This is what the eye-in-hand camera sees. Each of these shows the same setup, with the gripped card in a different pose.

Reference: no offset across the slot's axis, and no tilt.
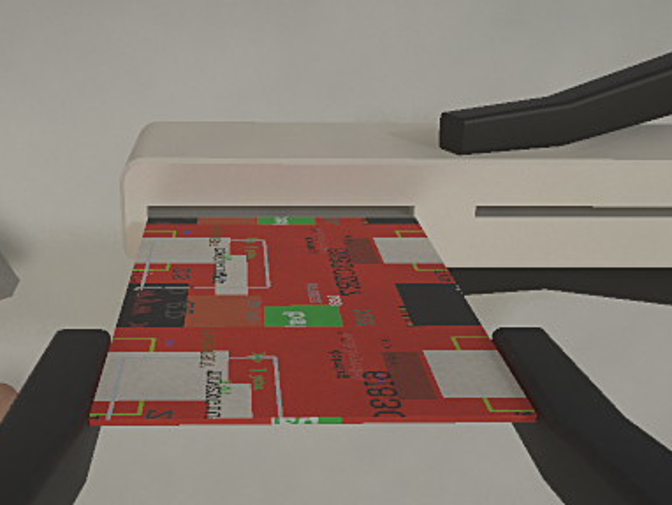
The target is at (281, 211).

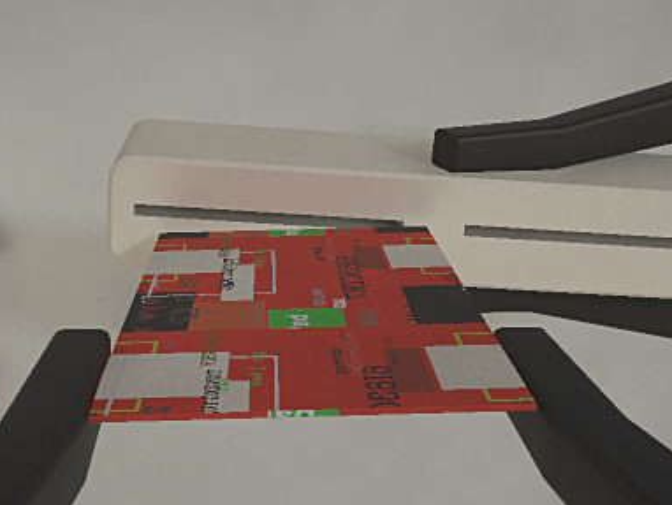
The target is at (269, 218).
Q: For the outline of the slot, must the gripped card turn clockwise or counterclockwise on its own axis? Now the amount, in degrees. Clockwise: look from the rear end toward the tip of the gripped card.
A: clockwise, 6 deg
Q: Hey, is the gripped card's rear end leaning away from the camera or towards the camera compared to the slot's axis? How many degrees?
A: towards, 3 deg
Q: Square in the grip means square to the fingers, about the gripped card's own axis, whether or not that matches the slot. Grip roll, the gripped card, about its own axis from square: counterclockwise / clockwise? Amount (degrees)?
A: counterclockwise, 2 deg
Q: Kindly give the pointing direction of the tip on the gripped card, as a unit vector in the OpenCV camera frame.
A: [-0.02, -0.32, 0.95]

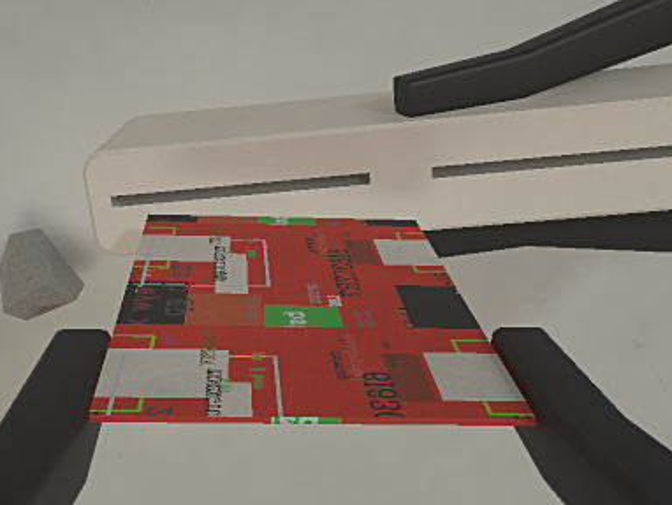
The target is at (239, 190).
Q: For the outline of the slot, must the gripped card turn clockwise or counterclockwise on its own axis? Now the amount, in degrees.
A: counterclockwise, 8 deg
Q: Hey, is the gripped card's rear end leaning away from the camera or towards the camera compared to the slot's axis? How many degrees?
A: towards, 2 deg
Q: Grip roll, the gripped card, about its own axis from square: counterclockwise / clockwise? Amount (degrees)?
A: clockwise, 1 deg
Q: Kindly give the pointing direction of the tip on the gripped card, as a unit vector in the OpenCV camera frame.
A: [-0.05, -0.36, 0.93]

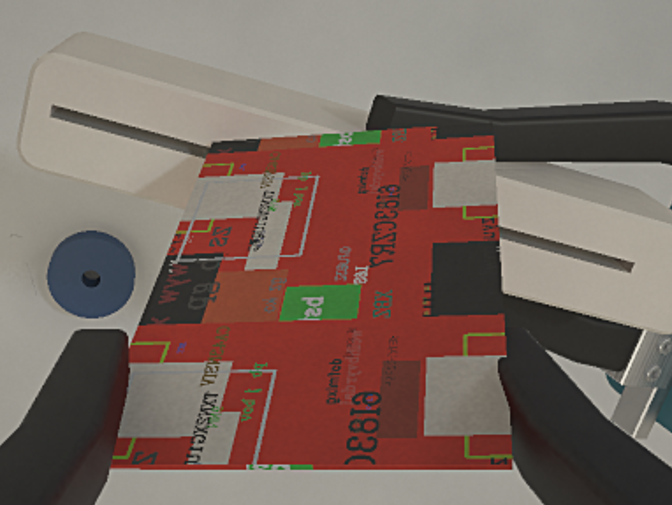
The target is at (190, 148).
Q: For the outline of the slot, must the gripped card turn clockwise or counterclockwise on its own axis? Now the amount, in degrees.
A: clockwise, 24 deg
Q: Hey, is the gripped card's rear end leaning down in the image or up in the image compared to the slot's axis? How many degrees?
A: down, 17 deg
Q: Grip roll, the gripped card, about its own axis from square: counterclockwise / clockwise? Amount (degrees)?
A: counterclockwise, 10 deg
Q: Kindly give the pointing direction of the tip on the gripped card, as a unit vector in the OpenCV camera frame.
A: [0.14, -0.61, 0.78]

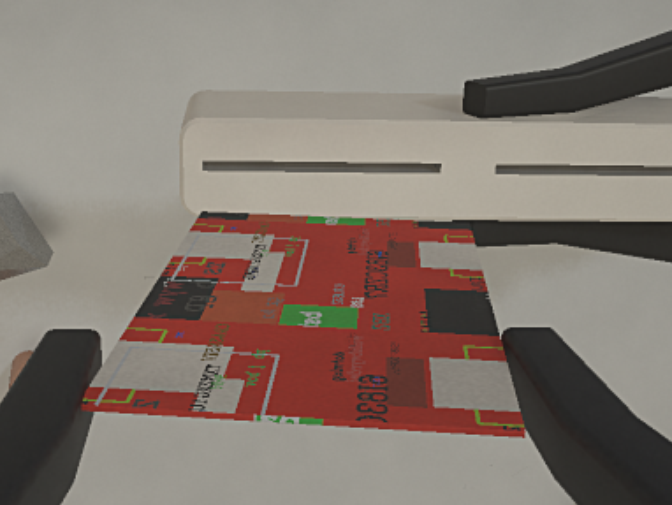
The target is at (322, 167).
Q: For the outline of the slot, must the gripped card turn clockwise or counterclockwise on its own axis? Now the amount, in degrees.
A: 0 deg
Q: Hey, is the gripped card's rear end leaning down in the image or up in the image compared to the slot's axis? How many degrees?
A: 0 deg
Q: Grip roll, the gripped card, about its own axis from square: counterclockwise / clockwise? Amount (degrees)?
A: 0 deg
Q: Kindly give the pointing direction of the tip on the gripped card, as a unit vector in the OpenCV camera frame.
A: [0.10, -0.36, 0.93]

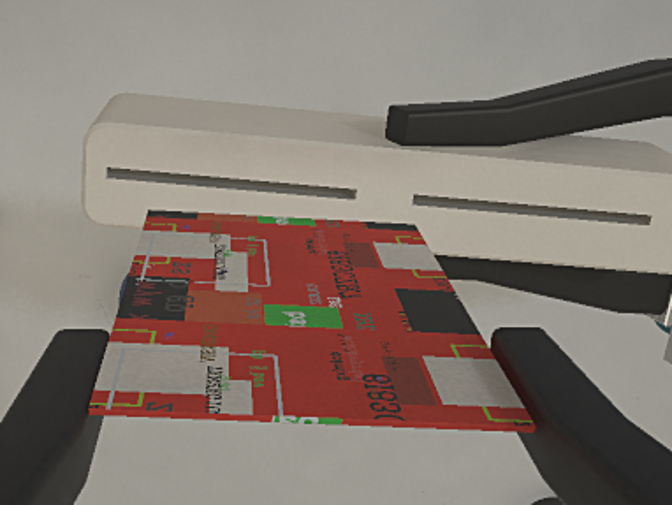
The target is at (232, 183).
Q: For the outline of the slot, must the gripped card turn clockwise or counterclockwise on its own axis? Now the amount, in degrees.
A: clockwise, 2 deg
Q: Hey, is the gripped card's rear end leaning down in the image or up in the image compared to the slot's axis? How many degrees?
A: 0 deg
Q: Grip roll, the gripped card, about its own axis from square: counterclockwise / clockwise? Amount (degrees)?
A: clockwise, 3 deg
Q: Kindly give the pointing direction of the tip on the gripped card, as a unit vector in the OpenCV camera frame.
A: [-0.05, -0.36, 0.93]

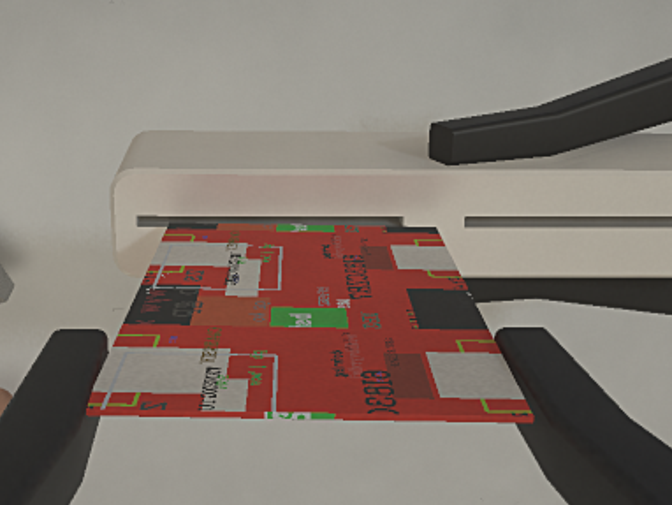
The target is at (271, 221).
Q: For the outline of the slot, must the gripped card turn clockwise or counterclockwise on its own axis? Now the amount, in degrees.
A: 0 deg
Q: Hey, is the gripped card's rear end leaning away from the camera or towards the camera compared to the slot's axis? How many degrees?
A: towards, 2 deg
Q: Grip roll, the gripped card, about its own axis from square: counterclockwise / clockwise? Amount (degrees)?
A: 0 deg
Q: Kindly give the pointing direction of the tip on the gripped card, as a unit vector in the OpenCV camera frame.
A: [0.01, -0.34, 0.94]

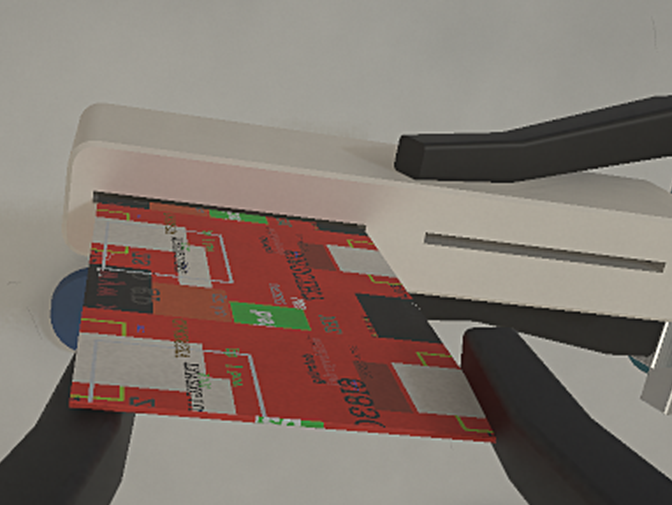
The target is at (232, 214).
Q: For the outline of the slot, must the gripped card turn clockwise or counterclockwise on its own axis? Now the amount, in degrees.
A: 0 deg
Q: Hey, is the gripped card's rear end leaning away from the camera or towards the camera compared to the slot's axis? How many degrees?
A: 0 deg
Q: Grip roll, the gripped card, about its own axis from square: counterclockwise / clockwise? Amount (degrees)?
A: clockwise, 9 deg
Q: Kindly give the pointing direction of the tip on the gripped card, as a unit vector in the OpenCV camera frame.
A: [-0.14, -0.37, 0.92]
